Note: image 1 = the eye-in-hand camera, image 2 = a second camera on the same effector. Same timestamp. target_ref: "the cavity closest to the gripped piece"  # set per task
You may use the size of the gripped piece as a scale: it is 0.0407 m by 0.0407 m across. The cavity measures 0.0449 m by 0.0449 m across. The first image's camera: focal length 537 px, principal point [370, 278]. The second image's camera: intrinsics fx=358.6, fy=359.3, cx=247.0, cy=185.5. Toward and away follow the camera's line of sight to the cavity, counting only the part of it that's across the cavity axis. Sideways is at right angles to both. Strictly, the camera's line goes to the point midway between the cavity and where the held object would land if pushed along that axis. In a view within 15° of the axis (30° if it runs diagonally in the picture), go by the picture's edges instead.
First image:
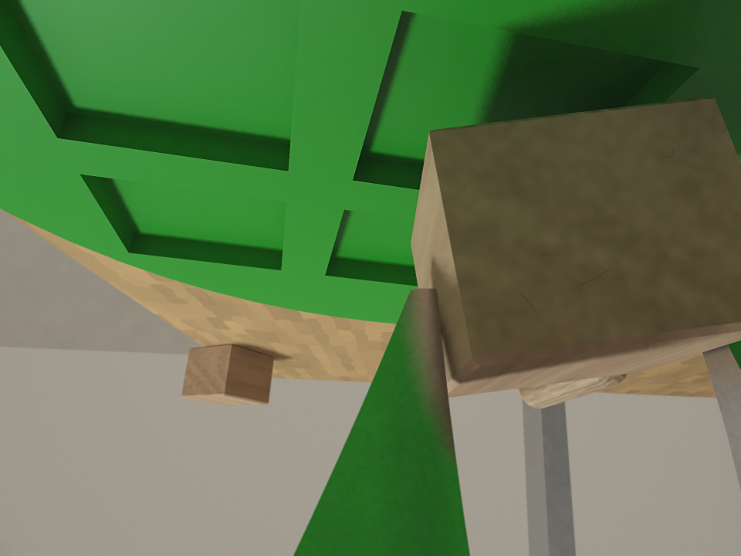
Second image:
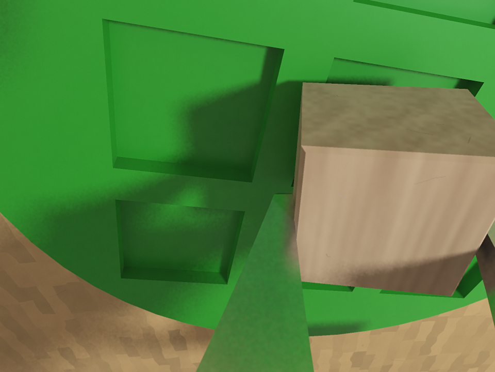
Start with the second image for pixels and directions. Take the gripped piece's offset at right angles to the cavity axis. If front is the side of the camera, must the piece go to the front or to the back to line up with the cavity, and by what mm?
To the back, 5 mm.
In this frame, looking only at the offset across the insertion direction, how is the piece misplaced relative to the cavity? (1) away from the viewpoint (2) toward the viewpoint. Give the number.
2
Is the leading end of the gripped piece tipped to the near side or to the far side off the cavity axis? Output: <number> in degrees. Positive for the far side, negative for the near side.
8.1
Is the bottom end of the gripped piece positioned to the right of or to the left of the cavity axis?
left
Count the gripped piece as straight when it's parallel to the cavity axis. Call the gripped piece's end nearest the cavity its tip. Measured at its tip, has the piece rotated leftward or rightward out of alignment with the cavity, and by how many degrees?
Rightward, 7.3°
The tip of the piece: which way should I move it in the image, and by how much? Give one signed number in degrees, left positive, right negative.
7.3°
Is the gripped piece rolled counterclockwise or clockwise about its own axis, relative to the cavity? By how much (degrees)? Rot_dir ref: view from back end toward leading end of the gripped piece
counterclockwise, 10.9°
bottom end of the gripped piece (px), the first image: [531, 180]
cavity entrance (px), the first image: [494, 134]
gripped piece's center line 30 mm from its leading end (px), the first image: [573, 347]
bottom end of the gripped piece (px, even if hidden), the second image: [367, 151]
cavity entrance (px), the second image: [378, 139]
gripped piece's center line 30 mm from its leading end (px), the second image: [384, 222]
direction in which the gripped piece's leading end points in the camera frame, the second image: [0.13, -0.61, 0.78]
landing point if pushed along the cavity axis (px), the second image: [358, 136]
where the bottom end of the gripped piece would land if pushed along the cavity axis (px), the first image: [529, 140]
